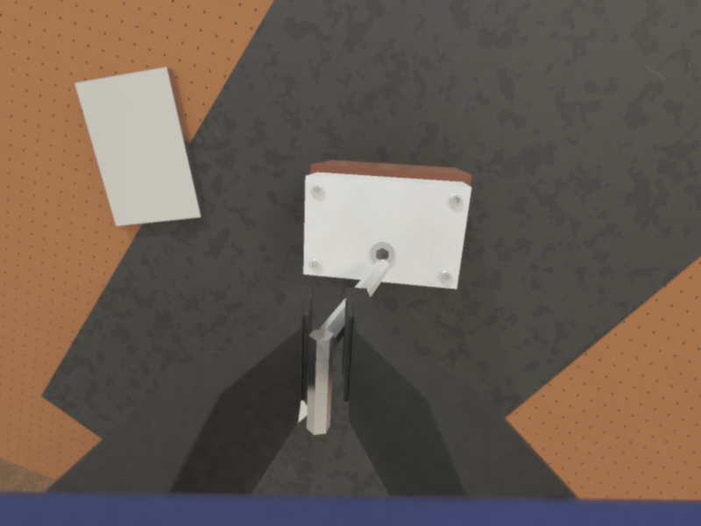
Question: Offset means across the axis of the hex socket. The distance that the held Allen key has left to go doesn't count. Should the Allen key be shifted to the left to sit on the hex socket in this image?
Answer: Yes

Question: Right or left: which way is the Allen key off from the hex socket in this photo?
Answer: It's off to the right.

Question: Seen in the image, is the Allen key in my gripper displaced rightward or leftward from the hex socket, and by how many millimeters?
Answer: Rightward, 1.1 mm

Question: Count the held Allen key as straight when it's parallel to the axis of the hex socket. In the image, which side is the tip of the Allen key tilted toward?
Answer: Right

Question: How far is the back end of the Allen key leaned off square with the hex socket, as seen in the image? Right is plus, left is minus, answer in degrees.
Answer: -10°

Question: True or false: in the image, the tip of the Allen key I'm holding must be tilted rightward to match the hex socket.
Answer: False
